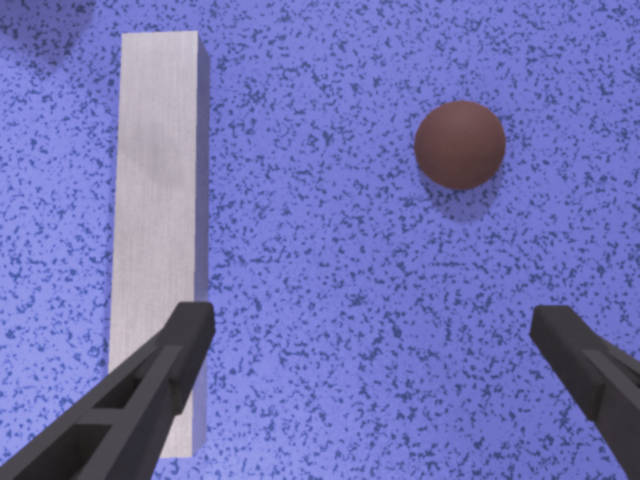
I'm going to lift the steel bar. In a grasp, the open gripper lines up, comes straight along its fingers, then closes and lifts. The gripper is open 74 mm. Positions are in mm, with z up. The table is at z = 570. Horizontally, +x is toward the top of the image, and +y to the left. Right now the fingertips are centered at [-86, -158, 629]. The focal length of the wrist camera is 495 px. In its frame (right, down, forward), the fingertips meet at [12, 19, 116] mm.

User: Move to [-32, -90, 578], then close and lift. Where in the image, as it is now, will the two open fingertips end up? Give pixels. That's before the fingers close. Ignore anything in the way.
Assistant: [64, 165] and [270, 165]

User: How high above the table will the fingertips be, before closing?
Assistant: 8 mm

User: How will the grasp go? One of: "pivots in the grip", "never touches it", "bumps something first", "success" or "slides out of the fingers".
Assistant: success
